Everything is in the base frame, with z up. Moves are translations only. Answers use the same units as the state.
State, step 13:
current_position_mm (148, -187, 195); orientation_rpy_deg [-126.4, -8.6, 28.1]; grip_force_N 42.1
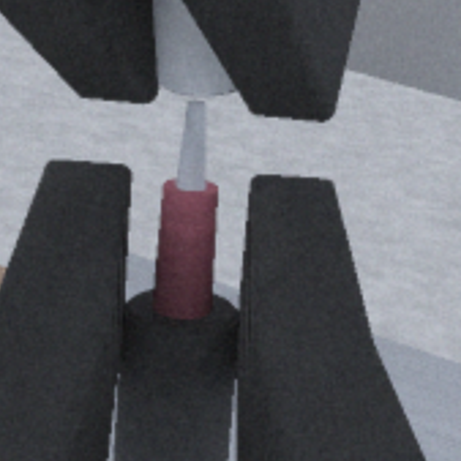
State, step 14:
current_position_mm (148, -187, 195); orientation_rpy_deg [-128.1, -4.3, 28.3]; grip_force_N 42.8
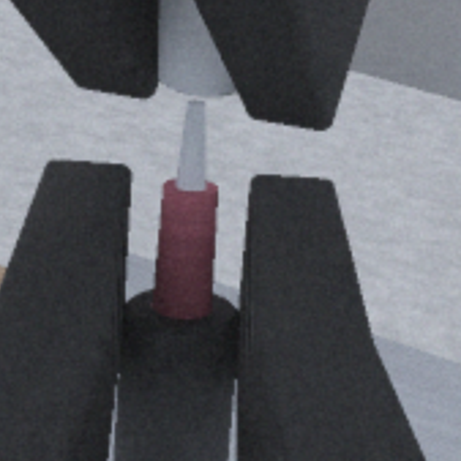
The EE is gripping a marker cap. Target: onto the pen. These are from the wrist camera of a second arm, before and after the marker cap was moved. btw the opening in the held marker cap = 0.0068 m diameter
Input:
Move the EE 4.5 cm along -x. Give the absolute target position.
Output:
(103, -187, 195)
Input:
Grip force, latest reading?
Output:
42.8 N
